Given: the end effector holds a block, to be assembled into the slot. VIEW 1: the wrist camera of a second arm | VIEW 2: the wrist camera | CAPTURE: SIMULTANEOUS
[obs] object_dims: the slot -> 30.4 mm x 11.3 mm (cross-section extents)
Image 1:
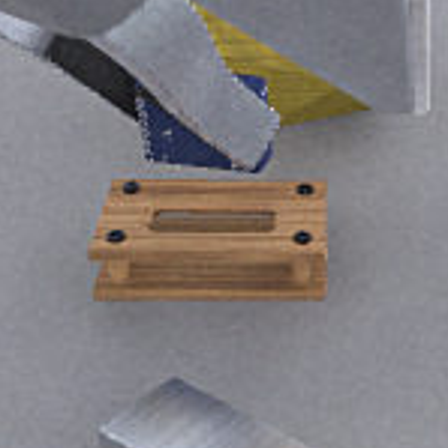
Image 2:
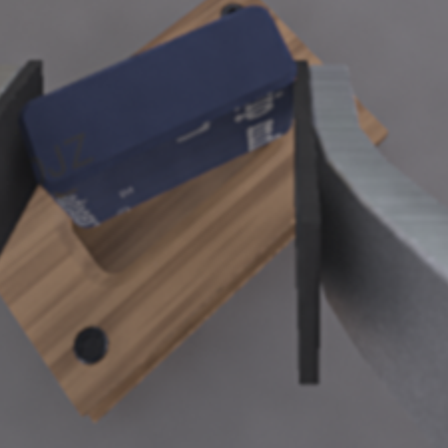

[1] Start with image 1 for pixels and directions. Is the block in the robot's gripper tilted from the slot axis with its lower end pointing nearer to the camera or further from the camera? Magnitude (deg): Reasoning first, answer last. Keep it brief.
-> Lower end at (209, 158)
10 mm back along its center line: (204, 121)
If it were straight, that would be at (207, 120)
The difference has a component of 0.4 px nearer to the camera
At about 1.89 px/mm, that's 0.4 / 1.89 = 0.2 mm
Its upper end leans asin(0.2 / 10) = 1° that way, so its lower end points further from the camera
=> 1 degree further
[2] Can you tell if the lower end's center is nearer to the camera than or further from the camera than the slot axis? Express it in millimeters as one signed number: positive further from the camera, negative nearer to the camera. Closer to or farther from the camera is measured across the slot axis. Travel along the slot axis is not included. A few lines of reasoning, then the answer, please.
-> Image 1: lower end at (209, 158), slot at (212, 216)
Image 2: lower end at (176, 143), slot at (172, 173)
Let g be the gap along the axis, d the offset away from image 1's camera, and s the offset to the right in image 1
s ≈ 0.0 mm
In image 1 it looks 13.8 mm out along the axis: 0.86 g + 0.51 d = 13.8
In image 2 it looks 3.4 mm out along the axis: 0.29 g + 0.8 d + 0.52 s = 3.4
Solving: g = 17.2 mm, d = -2.0 mm
=> -2.0
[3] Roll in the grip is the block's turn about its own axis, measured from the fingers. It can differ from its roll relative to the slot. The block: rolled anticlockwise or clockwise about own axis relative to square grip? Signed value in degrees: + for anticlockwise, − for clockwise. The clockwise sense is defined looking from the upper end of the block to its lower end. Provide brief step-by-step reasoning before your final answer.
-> Across its lower end, its midline runs from (154, 152) to (265, 164)
Square in the fingers, that would run from (170, 141) to (251, 176)
So it's rolled about 26° anticlockwise
=> 26
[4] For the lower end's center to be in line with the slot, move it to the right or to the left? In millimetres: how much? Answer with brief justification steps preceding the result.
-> Lower end at (209, 158), slot at (212, 216)
Gap along the axis ≈ 17.3 mm
Pushed straight in, it lands at (213, 220)
Its miss has a component of 0.2 px to the right
Scale that way ≈ 4.16 px/mm
Offset = 0.2 / 4.16 = 0.0 mm
=> 0.0 mm
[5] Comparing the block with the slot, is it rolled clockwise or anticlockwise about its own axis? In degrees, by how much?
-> 16 degrees clockwise
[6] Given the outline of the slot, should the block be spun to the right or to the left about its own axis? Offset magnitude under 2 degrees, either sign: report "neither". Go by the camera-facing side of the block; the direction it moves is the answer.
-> Right
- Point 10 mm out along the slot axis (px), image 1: (210, 181)
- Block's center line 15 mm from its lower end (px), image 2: (164, 107)
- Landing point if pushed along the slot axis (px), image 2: (183, 183)
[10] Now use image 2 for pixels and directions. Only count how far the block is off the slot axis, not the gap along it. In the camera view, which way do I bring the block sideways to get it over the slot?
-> To the left
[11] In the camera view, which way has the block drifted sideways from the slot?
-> To the right
